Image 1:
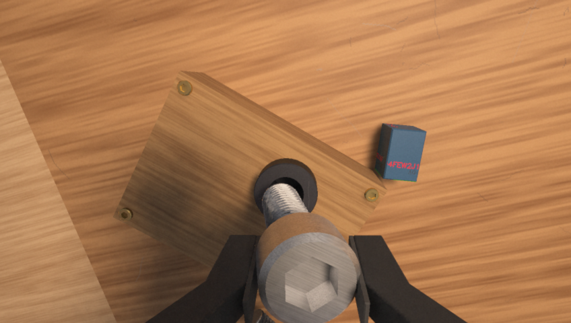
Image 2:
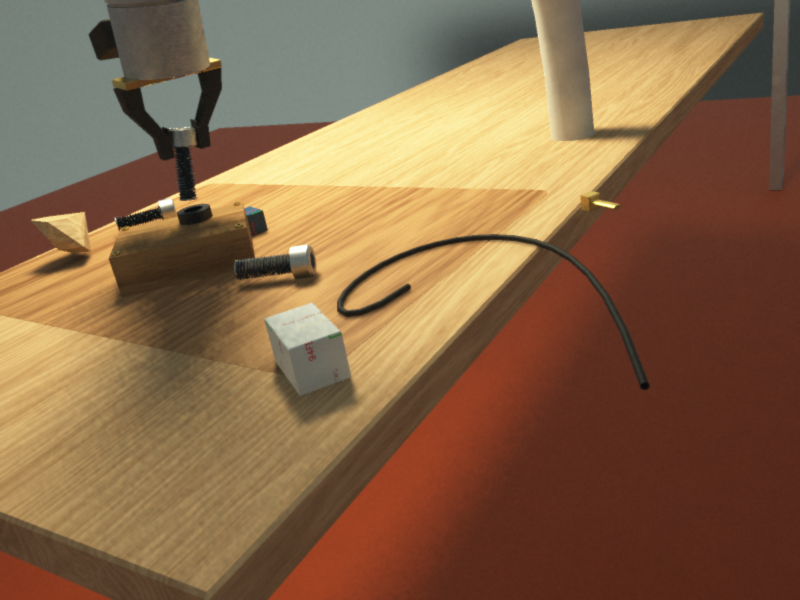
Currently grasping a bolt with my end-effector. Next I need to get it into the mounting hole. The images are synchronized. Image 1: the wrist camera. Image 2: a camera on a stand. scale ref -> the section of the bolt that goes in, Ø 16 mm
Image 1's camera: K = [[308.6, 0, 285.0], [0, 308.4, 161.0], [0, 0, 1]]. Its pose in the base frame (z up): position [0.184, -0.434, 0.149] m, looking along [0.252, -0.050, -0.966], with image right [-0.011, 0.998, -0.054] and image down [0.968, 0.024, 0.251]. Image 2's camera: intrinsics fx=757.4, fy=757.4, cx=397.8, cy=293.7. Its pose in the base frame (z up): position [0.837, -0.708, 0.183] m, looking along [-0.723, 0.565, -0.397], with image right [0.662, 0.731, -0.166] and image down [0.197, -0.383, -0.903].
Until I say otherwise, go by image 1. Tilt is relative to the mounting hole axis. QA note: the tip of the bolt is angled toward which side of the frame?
Left
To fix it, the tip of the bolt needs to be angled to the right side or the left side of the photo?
It needs to be angled to the right side.
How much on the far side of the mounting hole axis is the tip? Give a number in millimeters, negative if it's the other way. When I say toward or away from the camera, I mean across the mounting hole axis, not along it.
-0.3
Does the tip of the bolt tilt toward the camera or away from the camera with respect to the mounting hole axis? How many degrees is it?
4° away
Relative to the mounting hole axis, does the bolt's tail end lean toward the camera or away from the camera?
toward
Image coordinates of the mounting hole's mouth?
(285, 194)
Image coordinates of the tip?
(280, 200)
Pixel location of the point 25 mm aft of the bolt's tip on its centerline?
(289, 224)
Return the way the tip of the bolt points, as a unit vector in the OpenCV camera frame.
[-0.14, -0.20, 0.97]
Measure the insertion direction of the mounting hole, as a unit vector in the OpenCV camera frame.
[0.05, -0.25, 0.97]
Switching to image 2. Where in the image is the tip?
(188, 199)
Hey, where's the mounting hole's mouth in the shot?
(193, 209)
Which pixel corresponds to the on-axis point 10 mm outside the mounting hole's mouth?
(190, 197)
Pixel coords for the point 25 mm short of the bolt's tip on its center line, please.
(184, 170)
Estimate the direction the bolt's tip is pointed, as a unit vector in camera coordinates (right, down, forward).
[0.06, 0.97, 0.25]
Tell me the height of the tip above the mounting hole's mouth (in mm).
8.9
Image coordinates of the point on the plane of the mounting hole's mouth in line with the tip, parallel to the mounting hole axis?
(191, 209)
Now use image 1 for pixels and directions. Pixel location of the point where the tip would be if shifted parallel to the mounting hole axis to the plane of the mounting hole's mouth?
(281, 193)
